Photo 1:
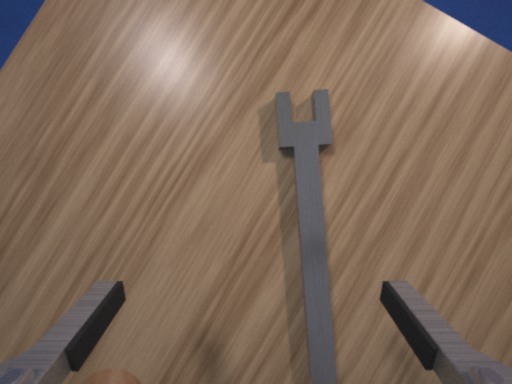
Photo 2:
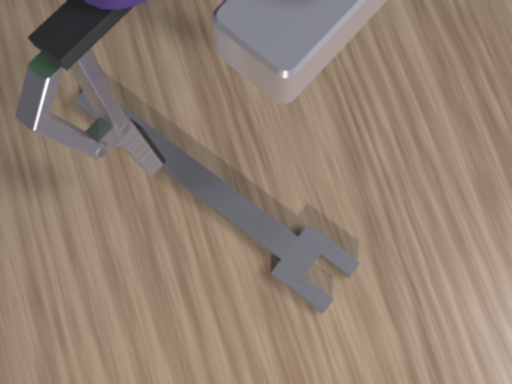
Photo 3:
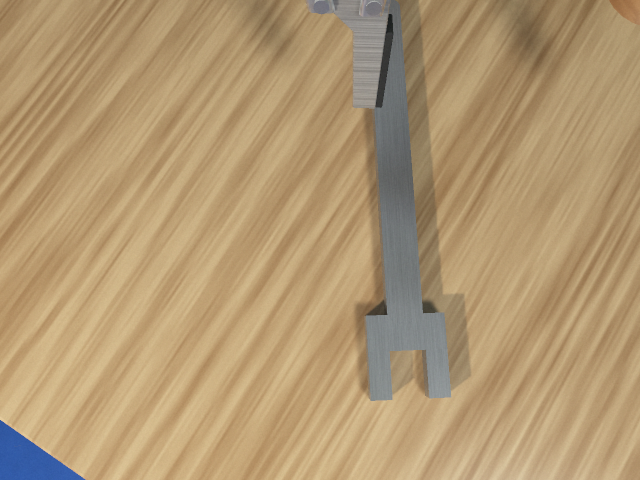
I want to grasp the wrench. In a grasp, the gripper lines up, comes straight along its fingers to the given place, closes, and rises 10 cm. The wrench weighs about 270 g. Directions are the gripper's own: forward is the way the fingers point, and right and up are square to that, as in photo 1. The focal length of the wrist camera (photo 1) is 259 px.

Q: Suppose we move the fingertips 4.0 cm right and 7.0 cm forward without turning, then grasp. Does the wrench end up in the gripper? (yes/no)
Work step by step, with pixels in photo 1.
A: Open fingertips: (233, 221) and (391, 221)
Their height above the table: 0.6 cm
Way in: clear.
The fingers overlap it by 0.5 cm from their tips.
Width at the pads: 1.6 cm
Once gripped, the pads press on it head-on.
Weight: about 270 g
Center of mass: (310, 220)
The pads can hold that.
Answer: yes

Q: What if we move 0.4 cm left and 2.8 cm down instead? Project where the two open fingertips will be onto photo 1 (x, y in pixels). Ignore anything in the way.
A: (125, 342) and (362, 341)

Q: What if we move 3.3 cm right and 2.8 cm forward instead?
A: (213, 254) and (418, 254)

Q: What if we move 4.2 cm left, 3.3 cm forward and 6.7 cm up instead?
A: (44, 121) and (278, 122)

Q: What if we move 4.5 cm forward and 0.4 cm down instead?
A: (162, 244) and (344, 244)
